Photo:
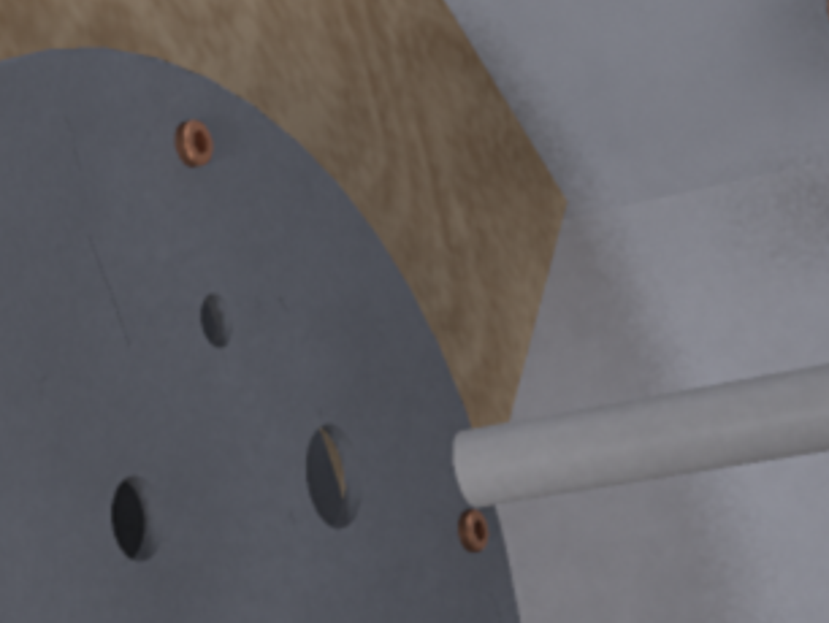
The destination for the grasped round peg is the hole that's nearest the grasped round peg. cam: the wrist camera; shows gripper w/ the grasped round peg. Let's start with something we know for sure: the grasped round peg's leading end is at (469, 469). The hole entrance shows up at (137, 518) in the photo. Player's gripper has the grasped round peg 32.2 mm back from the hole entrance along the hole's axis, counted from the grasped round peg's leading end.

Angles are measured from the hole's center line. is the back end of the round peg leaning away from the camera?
yes
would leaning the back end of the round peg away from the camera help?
no
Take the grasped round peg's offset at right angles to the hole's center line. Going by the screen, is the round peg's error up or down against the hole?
The error is up on the screen.
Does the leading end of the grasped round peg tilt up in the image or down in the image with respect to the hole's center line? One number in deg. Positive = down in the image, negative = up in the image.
+5
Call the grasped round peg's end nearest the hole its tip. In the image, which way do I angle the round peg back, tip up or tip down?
Tip up
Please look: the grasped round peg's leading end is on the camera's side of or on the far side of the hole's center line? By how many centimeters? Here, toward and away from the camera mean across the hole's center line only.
camera's side, 0.3 cm
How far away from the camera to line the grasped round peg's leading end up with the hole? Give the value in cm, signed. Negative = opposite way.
+0.3
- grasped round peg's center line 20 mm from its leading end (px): (757, 419)
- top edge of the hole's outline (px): (133, 475)
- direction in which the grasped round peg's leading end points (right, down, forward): [-0.80, 0.25, 0.55]
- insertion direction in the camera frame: [-0.73, 0.18, 0.66]
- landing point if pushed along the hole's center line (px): (113, 500)
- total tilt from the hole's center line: 8°
